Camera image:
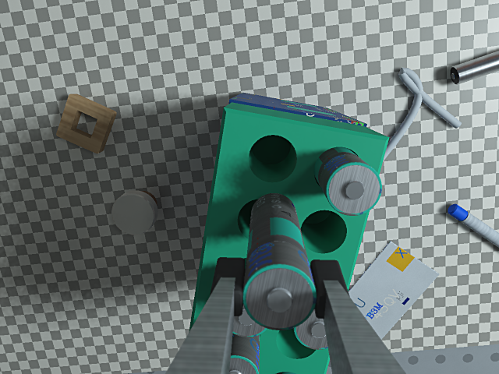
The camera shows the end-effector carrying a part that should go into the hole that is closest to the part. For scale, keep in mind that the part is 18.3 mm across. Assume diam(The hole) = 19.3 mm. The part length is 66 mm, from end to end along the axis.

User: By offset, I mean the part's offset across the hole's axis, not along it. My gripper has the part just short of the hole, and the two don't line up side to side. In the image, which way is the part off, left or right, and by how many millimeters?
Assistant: Right, 5.4 mm
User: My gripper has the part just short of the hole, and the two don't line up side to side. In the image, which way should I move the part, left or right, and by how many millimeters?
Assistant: Left, 5.4 mm
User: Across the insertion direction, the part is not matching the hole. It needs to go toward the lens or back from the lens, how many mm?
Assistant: Back from the lens, 3.6 mm.
